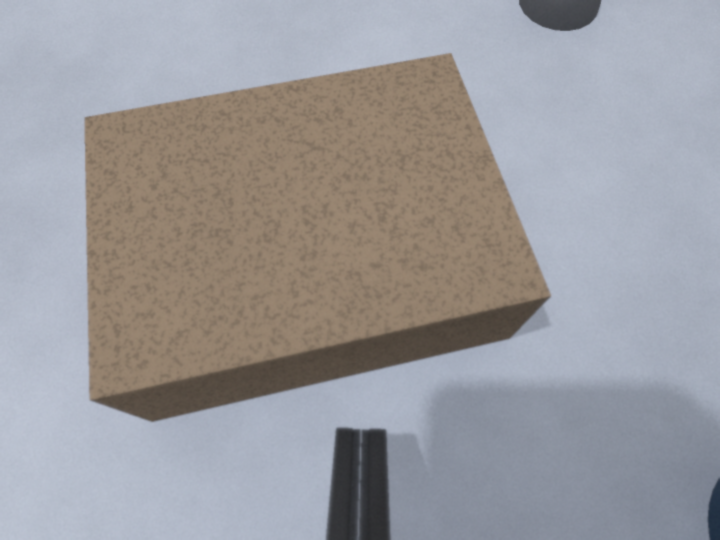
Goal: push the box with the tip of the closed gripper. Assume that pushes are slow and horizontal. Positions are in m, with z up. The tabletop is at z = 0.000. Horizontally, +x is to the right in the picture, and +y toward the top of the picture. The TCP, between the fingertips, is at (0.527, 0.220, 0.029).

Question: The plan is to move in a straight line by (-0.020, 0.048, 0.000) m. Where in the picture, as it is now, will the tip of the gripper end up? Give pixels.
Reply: (283, 252)

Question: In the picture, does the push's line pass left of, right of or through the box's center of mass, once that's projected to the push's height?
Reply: Left of it

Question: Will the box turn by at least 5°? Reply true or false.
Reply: true

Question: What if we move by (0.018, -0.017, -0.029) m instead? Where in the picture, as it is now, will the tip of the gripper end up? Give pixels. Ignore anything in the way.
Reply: (427, 522)
